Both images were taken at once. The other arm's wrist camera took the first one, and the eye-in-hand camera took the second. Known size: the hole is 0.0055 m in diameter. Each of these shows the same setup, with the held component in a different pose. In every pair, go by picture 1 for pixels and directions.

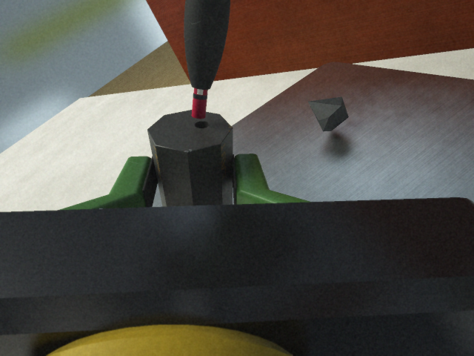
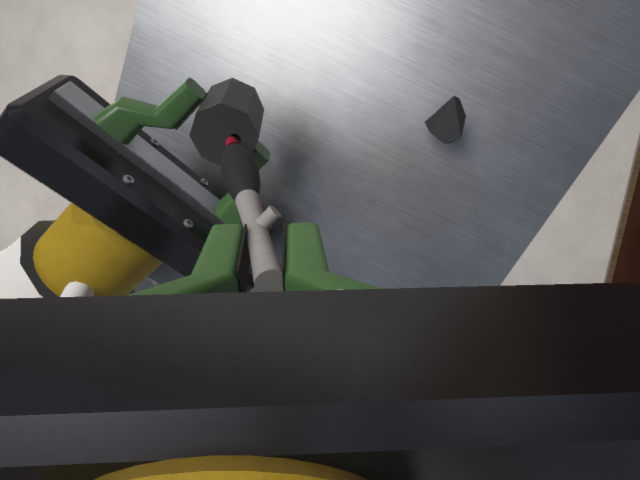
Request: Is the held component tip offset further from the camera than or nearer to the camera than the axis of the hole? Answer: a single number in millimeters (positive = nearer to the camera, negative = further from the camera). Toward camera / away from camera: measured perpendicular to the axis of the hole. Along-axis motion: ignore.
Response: 0.3
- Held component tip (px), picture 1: (198, 116)
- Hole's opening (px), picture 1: (201, 124)
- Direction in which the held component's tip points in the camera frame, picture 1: [-0.14, 0.88, 0.46]

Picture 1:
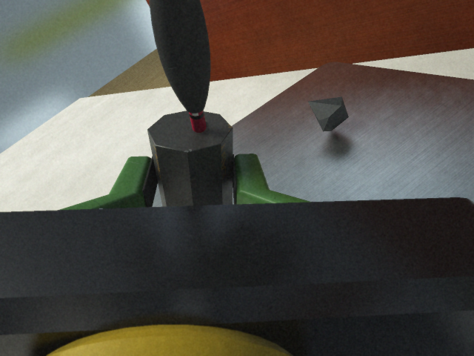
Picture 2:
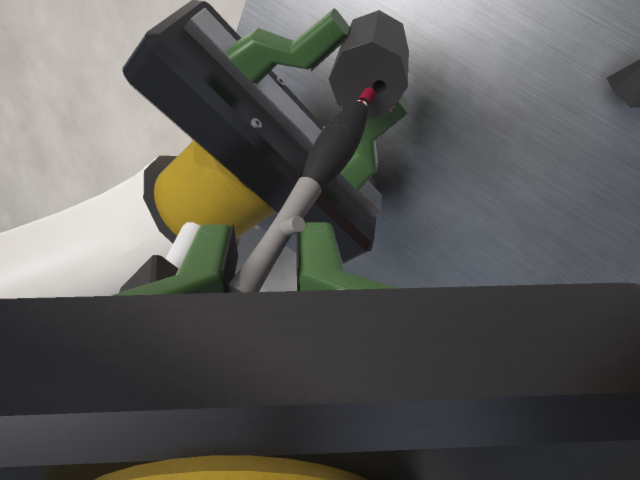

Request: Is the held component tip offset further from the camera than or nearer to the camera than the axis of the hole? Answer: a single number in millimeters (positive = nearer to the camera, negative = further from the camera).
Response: 3.9
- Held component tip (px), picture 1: (199, 127)
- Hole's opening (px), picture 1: (201, 124)
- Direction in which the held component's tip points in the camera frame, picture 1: [0.03, 0.54, 0.84]

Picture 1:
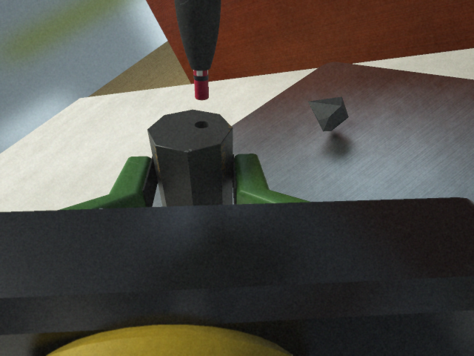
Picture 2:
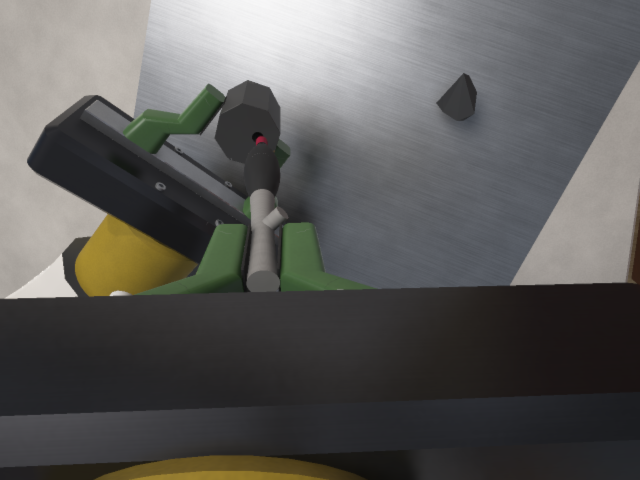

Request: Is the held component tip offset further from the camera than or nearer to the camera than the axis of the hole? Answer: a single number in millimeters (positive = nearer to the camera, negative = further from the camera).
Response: -2.7
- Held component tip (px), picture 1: (202, 97)
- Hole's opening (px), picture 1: (201, 124)
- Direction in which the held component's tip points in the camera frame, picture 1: [-0.03, 0.80, 0.59]

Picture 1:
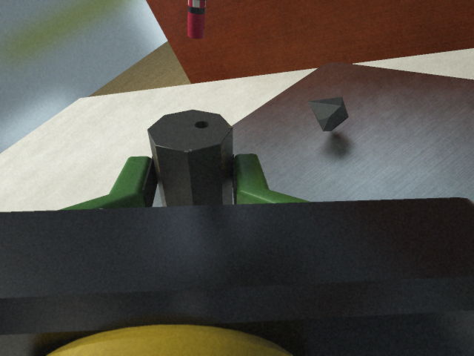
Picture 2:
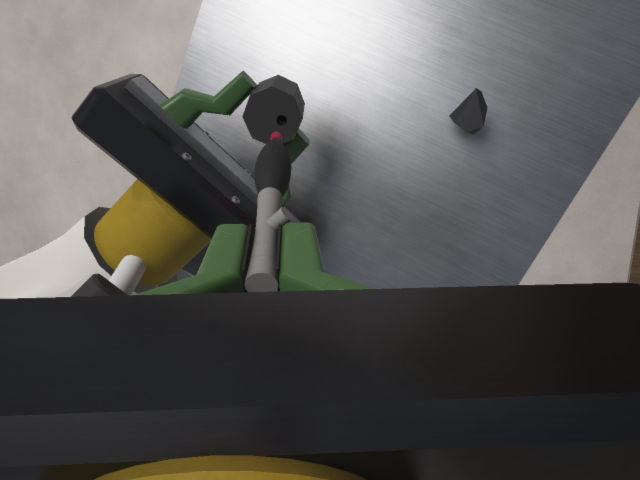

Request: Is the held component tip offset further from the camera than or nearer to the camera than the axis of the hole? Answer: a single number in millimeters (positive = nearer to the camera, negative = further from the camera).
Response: -0.1
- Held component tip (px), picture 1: (195, 36)
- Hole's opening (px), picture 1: (201, 124)
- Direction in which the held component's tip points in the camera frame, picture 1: [-0.13, 0.75, 0.65]

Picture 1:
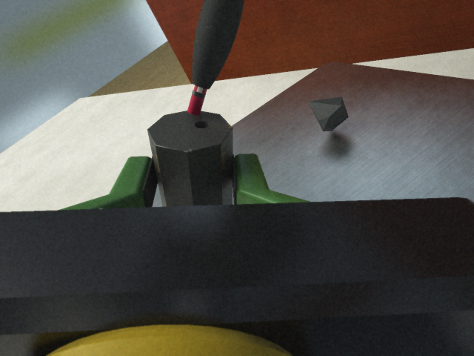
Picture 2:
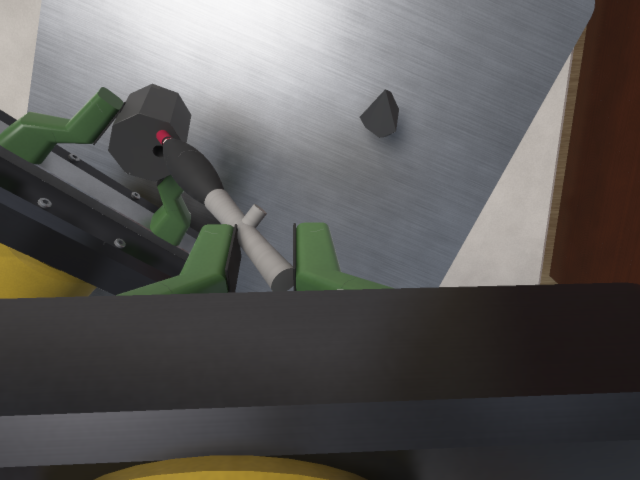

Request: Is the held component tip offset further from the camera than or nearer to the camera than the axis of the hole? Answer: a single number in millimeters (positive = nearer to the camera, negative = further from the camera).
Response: -7.3
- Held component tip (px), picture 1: (193, 113)
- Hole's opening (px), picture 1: (201, 124)
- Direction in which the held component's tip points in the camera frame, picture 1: [-0.32, 0.88, 0.35]
